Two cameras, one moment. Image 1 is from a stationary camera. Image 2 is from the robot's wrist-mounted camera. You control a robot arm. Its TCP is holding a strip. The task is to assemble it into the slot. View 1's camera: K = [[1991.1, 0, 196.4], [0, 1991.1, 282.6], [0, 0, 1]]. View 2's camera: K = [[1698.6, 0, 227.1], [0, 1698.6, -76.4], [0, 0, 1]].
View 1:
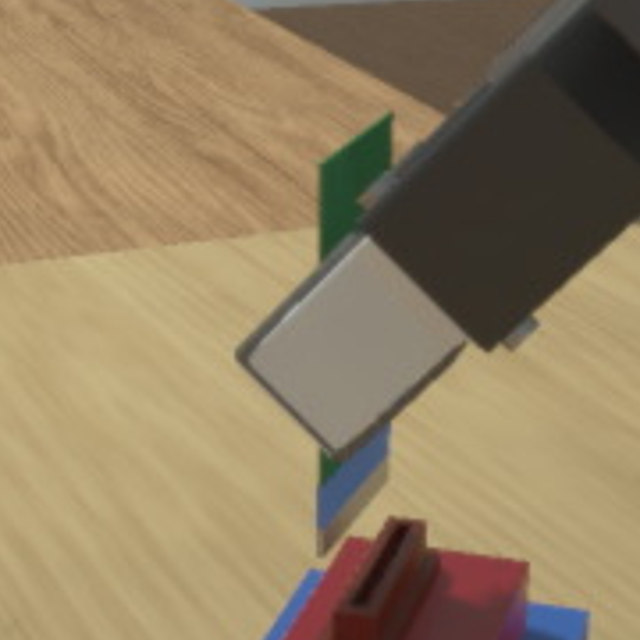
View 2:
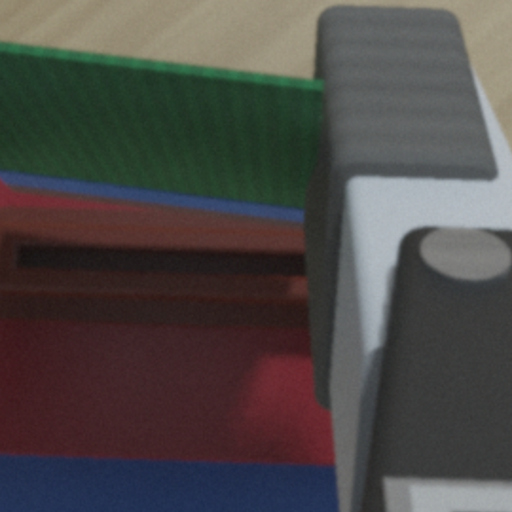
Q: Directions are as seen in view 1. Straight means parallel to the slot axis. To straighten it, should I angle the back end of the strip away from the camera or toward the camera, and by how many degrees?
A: Away from the camera, 2 degrees
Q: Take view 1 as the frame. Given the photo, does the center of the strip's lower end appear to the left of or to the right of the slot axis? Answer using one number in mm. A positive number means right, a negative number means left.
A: -3.8
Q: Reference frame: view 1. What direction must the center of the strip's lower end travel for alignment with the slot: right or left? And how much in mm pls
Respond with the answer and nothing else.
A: 3.8 mm right
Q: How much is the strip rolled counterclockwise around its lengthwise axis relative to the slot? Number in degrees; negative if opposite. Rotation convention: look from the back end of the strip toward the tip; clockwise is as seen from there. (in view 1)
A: -6
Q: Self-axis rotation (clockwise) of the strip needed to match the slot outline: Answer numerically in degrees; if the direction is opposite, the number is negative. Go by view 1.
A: -6
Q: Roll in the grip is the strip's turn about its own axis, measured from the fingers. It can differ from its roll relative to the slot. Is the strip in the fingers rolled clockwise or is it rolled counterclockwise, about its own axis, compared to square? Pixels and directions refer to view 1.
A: Clockwise
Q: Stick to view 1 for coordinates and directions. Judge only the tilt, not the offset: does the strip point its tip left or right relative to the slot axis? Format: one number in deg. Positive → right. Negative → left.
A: 1
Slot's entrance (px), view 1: (382, 561)
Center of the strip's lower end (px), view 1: (354, 516)
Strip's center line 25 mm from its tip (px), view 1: (356, 340)
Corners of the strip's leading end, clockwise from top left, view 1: (382, 478), (389, 479), (323, 558), (317, 556)
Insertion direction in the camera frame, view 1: [0.00, 0.95, 0.31]
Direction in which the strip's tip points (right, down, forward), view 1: [0.02, 0.94, 0.35]
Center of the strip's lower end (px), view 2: (162, 205)
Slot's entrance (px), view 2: (168, 260)
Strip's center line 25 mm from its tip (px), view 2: (135, 149)
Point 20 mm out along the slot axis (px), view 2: (160, 229)
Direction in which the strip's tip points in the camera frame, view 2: [0.04, 0.31, 0.95]
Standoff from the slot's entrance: 6.1 mm
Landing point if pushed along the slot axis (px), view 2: (164, 215)
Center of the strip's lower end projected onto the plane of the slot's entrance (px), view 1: (353, 559)
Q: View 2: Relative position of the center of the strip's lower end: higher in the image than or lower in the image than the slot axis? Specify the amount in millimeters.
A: 3.8 mm higher
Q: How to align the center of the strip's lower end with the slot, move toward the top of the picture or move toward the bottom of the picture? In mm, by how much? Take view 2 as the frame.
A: 3.8 mm down
